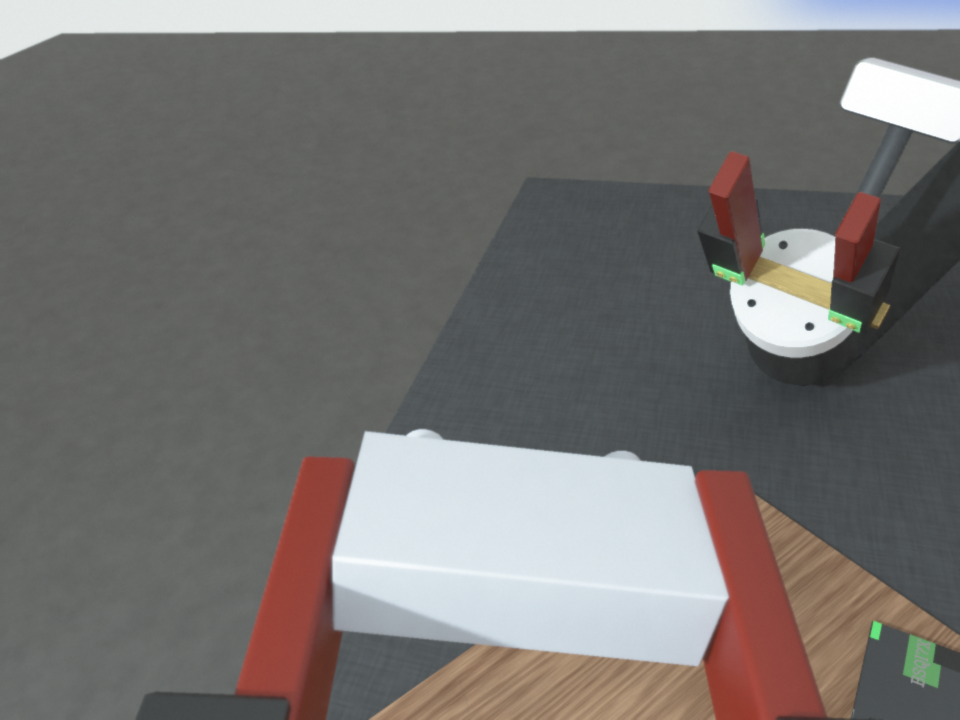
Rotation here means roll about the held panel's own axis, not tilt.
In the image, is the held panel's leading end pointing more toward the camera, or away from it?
Away
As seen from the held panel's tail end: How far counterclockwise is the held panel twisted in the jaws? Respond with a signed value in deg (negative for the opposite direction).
-5
